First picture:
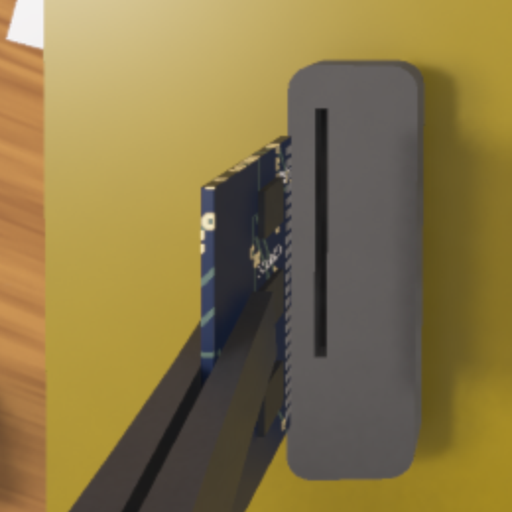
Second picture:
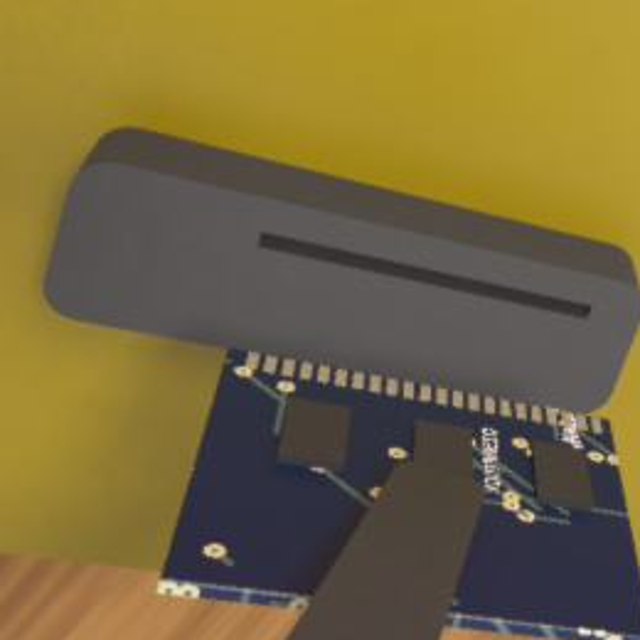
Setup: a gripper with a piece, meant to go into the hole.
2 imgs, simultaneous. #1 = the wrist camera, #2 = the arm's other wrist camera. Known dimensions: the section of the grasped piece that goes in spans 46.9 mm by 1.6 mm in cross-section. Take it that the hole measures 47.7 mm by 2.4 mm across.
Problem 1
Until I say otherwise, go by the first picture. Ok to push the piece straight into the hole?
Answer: Yes. It's lined up and straight, so push it straight in.
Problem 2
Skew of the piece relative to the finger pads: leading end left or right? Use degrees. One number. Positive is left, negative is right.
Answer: 0
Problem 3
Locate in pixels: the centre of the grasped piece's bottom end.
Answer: [286, 281]
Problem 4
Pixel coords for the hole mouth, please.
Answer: [321, 233]
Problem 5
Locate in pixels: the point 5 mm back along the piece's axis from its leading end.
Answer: [278, 290]
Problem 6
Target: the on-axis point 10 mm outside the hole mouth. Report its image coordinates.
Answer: [310, 246]
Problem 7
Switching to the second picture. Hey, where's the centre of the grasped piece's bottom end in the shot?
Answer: [428, 390]
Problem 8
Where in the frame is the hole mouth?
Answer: [432, 277]
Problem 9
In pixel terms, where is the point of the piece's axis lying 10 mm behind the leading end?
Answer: [427, 434]
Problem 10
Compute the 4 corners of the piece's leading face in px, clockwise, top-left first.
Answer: [232, 347], [606, 418], [602, 428], [228, 358]
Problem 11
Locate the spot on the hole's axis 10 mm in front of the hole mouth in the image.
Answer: [432, 310]
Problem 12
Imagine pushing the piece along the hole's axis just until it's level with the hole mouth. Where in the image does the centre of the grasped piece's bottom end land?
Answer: [430, 278]
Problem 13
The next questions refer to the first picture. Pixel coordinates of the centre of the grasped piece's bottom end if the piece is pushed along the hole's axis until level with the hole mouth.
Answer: [322, 234]
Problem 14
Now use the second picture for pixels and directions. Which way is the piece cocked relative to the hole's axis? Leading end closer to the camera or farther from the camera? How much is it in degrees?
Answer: 0°
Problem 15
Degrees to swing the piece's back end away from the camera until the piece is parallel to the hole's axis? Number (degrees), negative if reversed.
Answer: 0
